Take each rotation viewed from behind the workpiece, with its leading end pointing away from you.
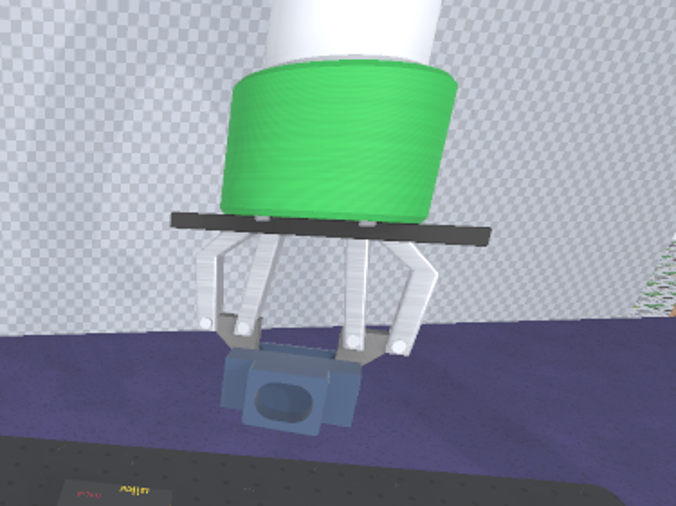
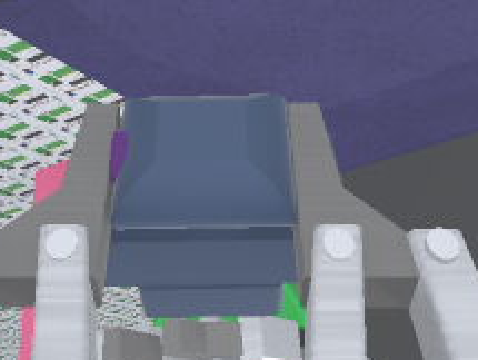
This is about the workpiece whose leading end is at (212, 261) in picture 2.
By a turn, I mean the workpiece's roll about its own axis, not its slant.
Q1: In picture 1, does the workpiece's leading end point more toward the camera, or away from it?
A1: toward
